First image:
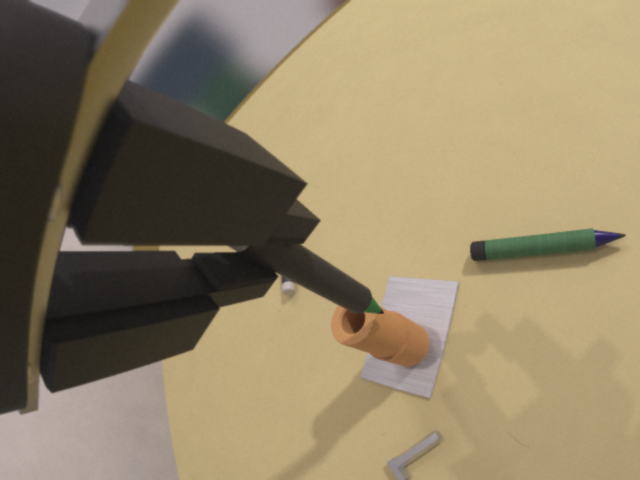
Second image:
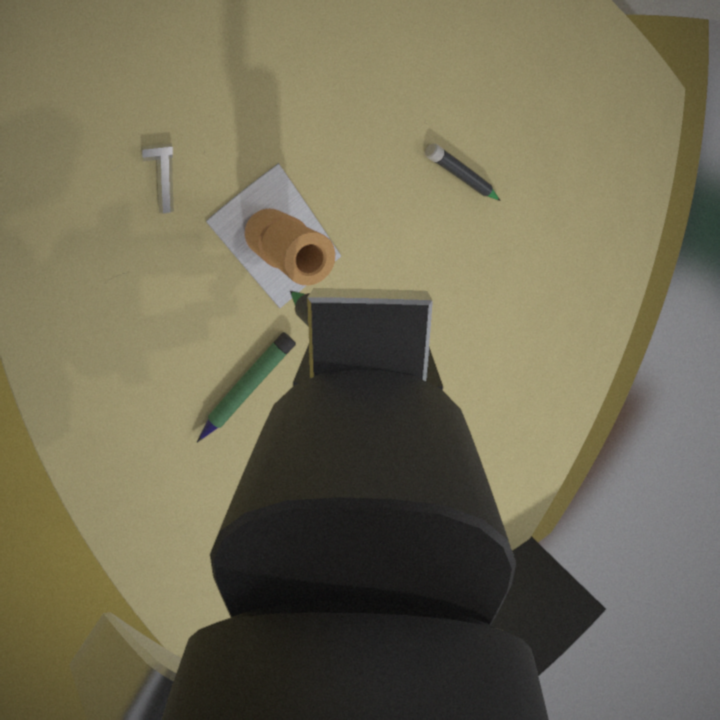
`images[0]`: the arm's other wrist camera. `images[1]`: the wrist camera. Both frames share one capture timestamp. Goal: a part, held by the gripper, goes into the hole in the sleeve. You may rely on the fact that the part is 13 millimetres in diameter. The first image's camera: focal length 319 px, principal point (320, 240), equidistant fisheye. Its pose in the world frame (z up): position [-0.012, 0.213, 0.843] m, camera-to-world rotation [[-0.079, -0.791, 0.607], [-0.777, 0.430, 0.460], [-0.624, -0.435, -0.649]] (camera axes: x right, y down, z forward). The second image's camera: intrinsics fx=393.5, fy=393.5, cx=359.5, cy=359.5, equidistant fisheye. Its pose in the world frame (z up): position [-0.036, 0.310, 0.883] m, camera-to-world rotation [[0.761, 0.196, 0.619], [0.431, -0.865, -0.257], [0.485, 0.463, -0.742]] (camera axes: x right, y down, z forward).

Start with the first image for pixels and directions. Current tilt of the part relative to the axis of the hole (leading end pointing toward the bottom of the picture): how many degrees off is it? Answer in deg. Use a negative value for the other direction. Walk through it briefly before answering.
Leading end at (382, 312)
50 mm back along its center line: (318, 276)
If it were straight, that would be at (319, 277)
The difference has a component of 1.0 px toward the top of the picture
At about 2.61 px/mm, that's 1.0 / 2.61 = 0.4 mm
Its rear end leans asin(0.4 / 50) = 0° that way
Answer: 0

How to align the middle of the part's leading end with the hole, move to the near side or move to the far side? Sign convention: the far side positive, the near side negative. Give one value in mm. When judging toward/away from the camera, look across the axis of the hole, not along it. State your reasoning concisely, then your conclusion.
The first image: leading end at (382, 312), hole at (351, 319)
The second image: leading end at (290, 291), hole at (310, 259)
Let g be the gap along the axis, d the offset away from the first image's camera, and s the offset downward in the first image
s ≈ -10.3 mm
In the first image it looks -12.7 mm out along the axis: 0.61 g + 0.79 d + 0.04 s = -12.7
In the second image it looks 18.7 mm across the axis (down is positive): -0.85 d - 0.52 s = 18.7
Solving: g = 0.2 mm, d = -15.7 mm
Answer: +15.7

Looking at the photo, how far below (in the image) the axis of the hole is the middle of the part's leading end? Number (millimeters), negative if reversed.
-10.3
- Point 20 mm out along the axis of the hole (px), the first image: (328, 309)
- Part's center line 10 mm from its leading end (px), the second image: (298, 298)
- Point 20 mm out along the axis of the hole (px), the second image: (327, 270)
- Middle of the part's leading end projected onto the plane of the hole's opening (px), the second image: (290, 291)
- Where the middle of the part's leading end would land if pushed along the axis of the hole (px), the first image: (383, 313)

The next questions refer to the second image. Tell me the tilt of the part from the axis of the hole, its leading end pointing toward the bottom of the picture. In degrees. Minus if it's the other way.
0
